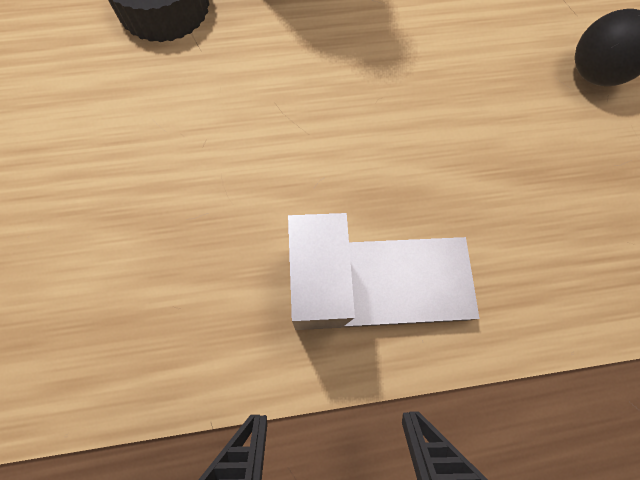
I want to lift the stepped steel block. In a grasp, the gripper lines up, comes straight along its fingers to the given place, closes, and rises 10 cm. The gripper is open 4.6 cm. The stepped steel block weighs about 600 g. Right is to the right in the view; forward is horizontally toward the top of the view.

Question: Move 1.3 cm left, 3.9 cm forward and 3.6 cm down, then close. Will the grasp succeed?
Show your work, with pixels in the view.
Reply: Open fingertips: [249, 314] and [350, 313]
Their height above the table: 1.7 cm
Way in: clear.
The fingers overlap it by 1.2 cm from their tips.
Width at the pads: 2.3 cm
Once gripped, the pads press on it head-on.
Weight: about 600 g
Center of mass: [350, 279]
The pads can hold that.
Answer: Yes.
